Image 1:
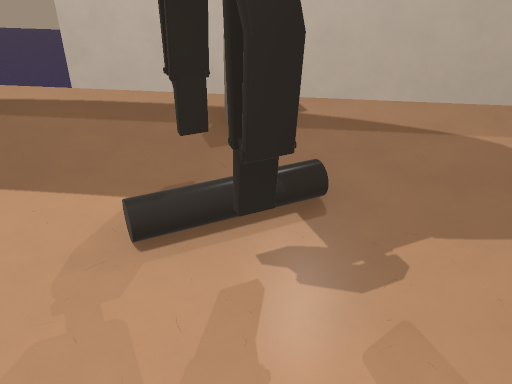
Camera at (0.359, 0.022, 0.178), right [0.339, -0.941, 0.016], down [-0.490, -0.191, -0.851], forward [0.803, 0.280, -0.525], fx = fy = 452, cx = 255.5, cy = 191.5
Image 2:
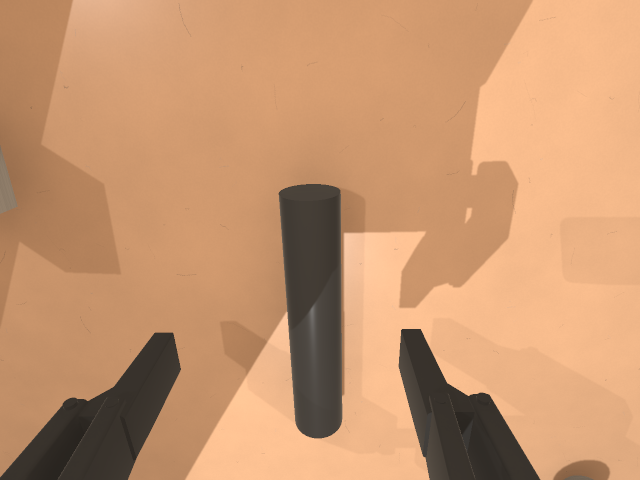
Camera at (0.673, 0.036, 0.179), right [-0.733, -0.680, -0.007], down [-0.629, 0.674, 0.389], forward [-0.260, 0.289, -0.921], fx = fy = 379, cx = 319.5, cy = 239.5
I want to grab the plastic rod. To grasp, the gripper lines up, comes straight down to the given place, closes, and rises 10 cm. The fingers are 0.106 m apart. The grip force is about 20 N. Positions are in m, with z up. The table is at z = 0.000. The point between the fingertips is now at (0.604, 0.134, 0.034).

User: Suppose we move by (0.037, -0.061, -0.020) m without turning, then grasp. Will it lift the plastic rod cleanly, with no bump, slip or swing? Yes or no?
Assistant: Yes
